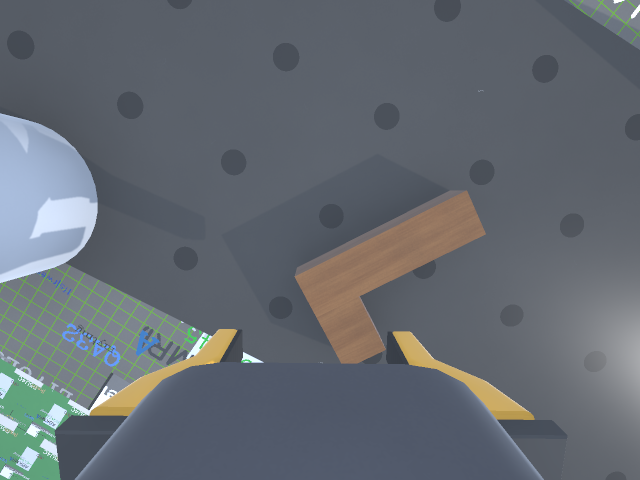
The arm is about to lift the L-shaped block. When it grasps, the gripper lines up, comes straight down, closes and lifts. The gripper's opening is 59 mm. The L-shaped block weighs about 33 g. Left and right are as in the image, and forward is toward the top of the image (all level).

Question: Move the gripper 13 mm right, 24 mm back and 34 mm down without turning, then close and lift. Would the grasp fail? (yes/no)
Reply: yes
